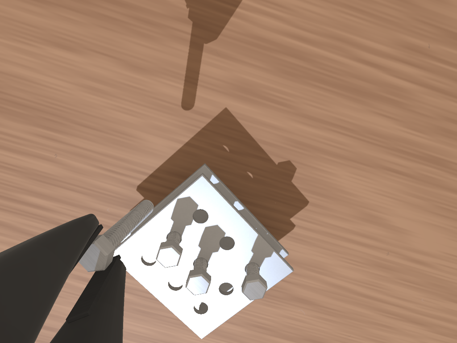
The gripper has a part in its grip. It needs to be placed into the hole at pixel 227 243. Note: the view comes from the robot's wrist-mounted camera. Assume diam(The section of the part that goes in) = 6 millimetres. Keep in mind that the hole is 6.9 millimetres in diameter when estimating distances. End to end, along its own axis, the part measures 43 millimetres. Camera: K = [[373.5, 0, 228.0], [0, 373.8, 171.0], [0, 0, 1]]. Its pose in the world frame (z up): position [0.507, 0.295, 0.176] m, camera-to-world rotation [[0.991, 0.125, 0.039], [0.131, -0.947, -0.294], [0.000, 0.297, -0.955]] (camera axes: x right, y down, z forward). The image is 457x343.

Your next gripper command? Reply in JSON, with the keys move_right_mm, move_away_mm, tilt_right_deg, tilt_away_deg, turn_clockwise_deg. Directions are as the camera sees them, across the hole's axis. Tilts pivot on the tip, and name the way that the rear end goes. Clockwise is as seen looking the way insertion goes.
{"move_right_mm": 36.0, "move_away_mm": 14.2, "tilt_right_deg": 10, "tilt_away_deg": 0, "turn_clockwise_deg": 0}
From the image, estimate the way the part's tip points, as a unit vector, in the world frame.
[0.18, -0.02, -0.98]
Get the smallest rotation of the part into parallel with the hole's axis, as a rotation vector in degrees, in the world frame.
[1, 10, 0]
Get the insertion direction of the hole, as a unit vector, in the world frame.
[0.00, 0.00, -1.00]
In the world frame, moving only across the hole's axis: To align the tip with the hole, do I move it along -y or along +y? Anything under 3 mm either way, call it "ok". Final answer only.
-y
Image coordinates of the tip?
(147, 206)
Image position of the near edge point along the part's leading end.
(148, 199)
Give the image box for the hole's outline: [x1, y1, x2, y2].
[219, 236, 234, 250]
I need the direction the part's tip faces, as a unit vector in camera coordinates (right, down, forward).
[0.17, -0.26, 0.95]
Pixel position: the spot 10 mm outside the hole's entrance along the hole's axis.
(226, 254)
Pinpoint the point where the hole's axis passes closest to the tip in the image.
(226, 256)
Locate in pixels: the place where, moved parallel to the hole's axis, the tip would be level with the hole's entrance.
(152, 196)
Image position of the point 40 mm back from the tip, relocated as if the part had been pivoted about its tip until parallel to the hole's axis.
(119, 258)
